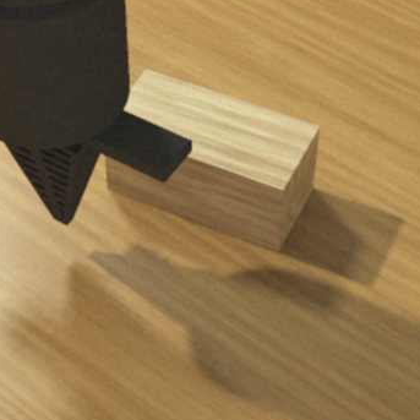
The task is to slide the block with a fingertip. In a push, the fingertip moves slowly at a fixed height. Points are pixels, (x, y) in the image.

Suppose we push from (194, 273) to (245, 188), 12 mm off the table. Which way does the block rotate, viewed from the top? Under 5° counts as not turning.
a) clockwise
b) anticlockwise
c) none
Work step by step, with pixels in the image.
In the image, it goes mostly up.
The center of mass is at (210, 158). Projected to the push's height, it's at (210, 168).
The push's line passes right of the center of mass.
Pushing up, right of the center of mass, turns it counterclockwise.
Answer: b
